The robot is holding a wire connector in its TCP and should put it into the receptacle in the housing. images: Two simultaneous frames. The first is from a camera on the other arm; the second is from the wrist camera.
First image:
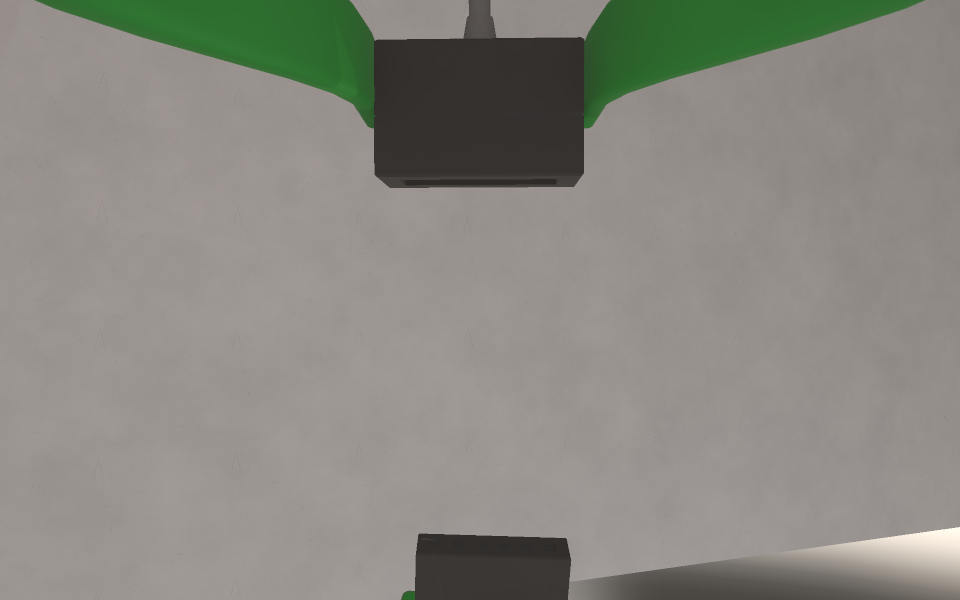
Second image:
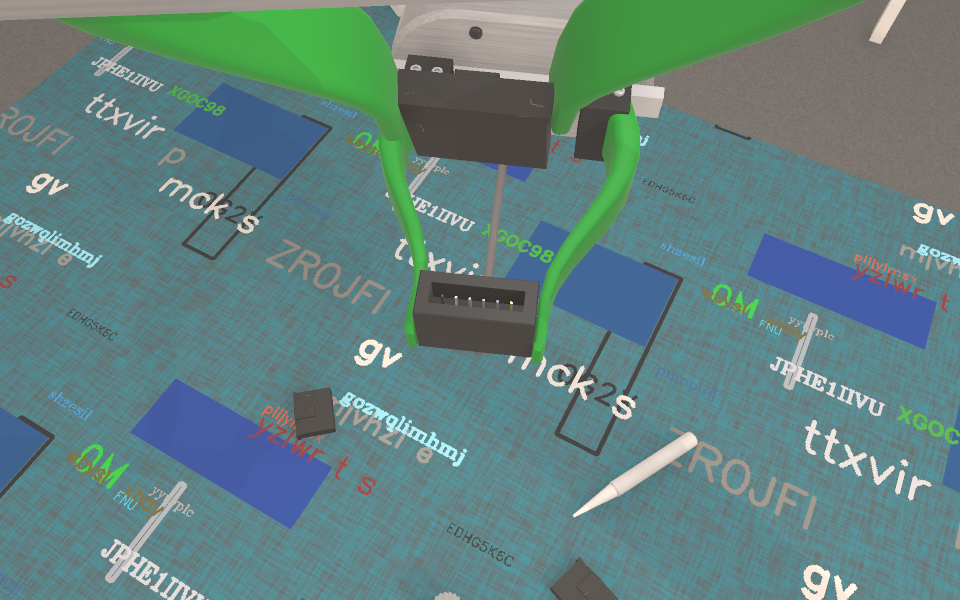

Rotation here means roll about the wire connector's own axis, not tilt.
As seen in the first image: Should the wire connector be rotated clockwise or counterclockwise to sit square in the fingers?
Clockwise
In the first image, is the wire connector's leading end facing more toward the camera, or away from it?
Toward
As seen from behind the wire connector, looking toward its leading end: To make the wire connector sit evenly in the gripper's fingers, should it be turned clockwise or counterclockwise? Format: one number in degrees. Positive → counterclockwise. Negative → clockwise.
11
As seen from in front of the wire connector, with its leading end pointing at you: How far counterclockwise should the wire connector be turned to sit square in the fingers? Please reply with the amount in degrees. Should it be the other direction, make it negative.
-11
